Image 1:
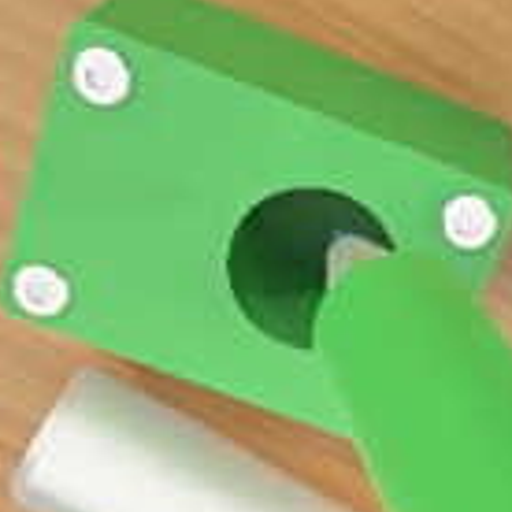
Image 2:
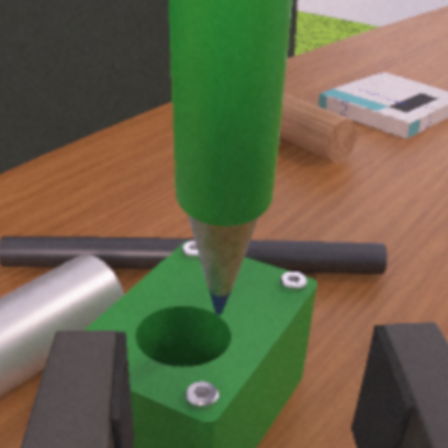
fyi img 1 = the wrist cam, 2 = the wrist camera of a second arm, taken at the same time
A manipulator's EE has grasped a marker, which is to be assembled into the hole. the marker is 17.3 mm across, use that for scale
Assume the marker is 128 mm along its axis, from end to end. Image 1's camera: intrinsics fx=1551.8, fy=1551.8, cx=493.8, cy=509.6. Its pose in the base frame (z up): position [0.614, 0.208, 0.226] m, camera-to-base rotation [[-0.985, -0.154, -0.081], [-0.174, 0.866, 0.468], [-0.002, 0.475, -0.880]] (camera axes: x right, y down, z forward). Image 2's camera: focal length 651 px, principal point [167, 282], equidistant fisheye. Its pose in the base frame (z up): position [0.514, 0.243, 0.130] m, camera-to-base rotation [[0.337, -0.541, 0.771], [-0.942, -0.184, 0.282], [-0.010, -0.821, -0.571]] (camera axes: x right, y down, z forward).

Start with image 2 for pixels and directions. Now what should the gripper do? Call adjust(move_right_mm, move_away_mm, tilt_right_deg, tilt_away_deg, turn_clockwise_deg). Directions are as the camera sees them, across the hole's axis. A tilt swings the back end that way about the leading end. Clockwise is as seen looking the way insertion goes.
adjust(-7.8, 5.5, 0, 15, 0)
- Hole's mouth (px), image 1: [313, 270]
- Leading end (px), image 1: [337, 236]
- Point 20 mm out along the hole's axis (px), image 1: [295, 327]
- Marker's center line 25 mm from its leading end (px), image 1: [378, 302]
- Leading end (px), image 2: [218, 311]
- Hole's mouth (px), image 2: [183, 334]
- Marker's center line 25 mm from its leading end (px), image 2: [222, 230]
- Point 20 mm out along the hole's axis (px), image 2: [183, 262]
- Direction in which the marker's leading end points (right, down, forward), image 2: [0.03, 0.64, 0.77]
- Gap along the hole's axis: 11.2 mm
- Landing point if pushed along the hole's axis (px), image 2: [217, 351]
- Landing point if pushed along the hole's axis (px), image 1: [345, 208]
